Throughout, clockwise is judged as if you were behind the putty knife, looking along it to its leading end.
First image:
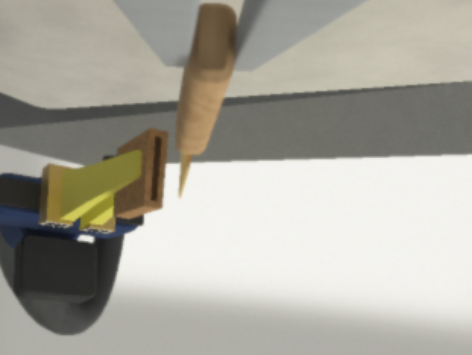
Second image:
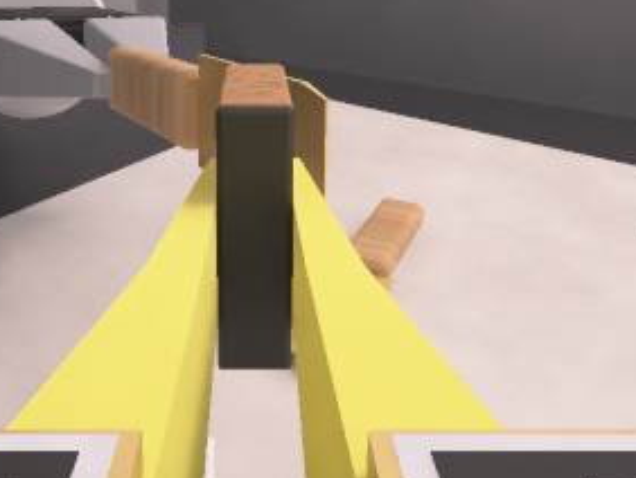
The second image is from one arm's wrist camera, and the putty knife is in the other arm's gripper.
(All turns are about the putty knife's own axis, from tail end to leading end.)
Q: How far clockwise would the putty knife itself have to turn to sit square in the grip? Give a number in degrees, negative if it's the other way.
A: 0
